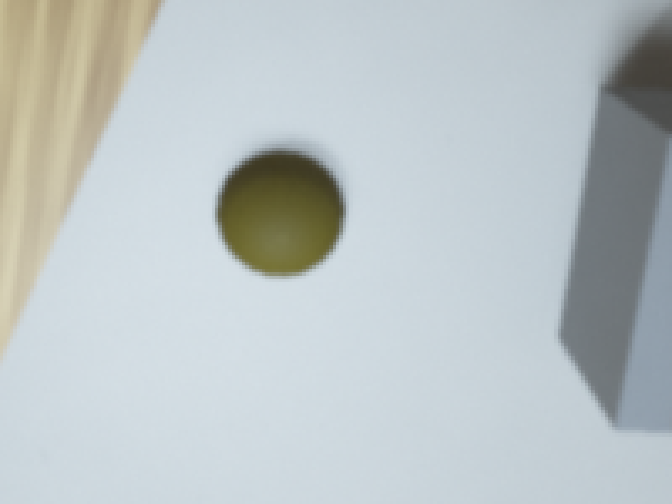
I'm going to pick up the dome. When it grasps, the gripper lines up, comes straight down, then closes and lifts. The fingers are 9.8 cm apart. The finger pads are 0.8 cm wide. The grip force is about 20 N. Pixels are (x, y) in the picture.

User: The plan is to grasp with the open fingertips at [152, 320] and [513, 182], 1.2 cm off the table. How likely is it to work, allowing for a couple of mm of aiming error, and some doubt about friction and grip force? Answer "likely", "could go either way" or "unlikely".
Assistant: unlikely
